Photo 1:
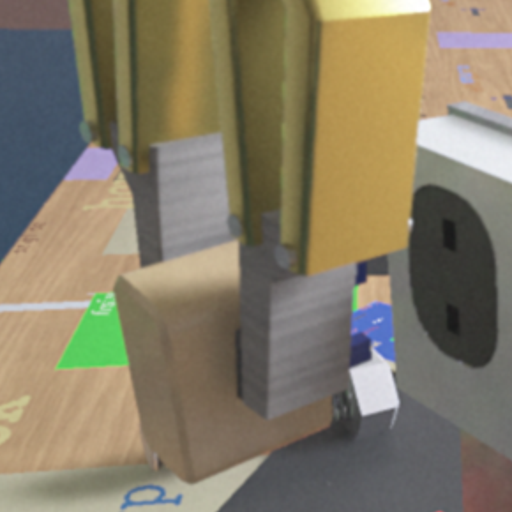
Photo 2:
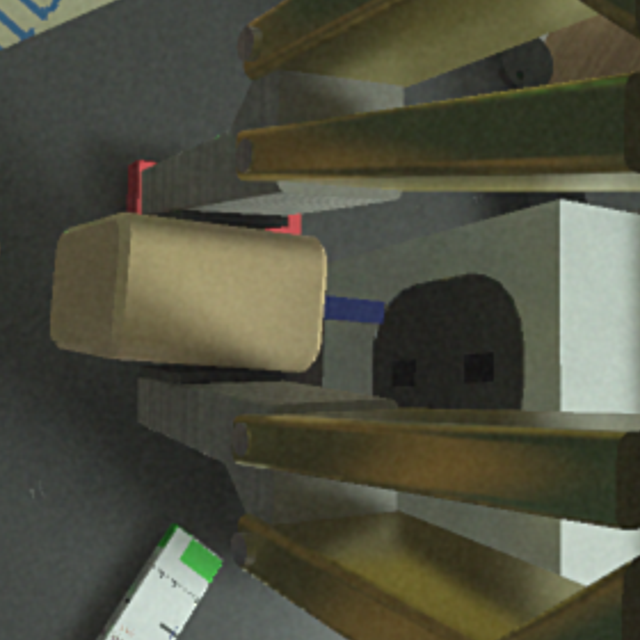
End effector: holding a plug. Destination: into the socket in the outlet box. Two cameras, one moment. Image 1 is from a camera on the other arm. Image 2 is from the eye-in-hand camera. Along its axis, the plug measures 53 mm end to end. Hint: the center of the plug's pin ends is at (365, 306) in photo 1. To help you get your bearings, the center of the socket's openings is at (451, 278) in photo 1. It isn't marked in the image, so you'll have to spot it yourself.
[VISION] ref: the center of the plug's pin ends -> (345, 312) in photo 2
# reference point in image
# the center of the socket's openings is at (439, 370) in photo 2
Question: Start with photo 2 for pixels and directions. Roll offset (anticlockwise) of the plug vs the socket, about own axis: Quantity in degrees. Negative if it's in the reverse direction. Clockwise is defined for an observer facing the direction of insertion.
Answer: -7
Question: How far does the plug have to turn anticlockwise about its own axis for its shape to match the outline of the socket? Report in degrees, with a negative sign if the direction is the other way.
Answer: 7
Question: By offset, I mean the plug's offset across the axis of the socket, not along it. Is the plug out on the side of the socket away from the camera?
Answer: Yes
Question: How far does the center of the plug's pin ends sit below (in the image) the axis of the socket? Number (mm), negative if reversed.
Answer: -9.5
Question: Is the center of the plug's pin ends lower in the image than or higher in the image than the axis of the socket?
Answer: Higher
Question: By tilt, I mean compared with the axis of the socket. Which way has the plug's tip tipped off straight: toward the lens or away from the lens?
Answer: Toward the lens, by 3°.
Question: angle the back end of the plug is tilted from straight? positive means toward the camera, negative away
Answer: -3°
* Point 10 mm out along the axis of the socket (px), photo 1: (416, 288)
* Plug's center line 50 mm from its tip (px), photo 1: (162, 381)
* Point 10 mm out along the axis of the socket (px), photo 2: (396, 367)
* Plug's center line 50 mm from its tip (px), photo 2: (95, 287)
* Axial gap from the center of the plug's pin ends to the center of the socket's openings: 17.5 mm
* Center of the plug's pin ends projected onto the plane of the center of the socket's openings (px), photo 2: (419, 320)
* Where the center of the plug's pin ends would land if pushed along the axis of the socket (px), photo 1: (427, 288)
